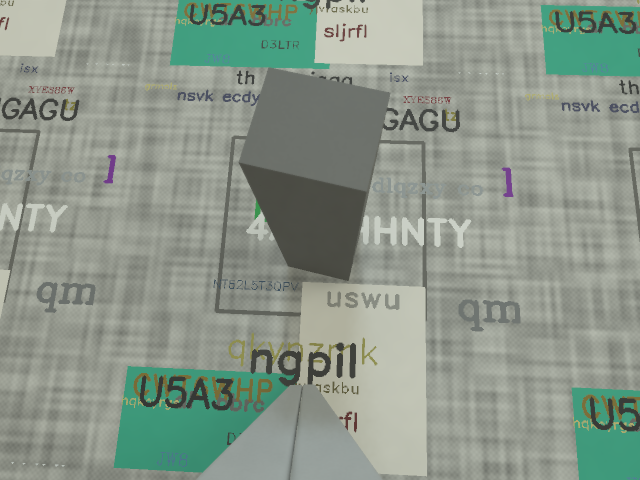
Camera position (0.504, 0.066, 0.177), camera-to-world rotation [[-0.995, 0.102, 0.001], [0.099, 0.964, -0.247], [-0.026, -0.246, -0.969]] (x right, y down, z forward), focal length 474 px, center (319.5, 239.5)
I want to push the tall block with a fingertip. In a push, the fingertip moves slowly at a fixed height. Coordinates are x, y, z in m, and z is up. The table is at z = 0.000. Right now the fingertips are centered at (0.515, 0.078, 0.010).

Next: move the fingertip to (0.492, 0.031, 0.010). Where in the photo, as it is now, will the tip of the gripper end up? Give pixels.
(354, 256)

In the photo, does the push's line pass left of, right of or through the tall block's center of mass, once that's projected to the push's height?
Right of it

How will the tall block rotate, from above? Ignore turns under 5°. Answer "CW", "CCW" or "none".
CCW
